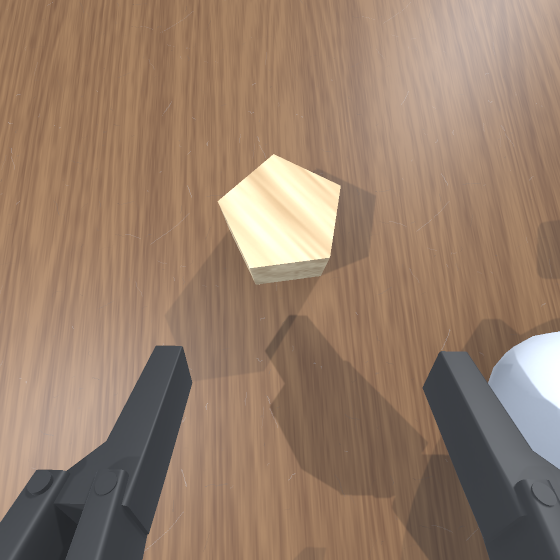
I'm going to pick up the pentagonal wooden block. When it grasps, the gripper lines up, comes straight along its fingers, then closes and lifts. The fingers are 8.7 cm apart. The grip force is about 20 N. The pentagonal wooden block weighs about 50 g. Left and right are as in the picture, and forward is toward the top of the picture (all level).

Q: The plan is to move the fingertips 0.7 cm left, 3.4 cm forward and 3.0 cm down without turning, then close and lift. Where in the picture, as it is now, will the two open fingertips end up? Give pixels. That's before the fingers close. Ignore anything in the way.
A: [195, 290] and [377, 293]

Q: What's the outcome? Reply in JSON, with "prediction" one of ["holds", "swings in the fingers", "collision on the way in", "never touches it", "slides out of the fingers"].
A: {"prediction": "never touches it"}

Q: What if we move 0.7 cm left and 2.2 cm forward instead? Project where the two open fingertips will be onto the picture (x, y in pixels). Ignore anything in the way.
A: [172, 306] and [403, 310]

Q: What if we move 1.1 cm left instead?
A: [156, 365] and [398, 370]

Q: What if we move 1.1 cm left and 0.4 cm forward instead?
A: [158, 353] and [398, 358]
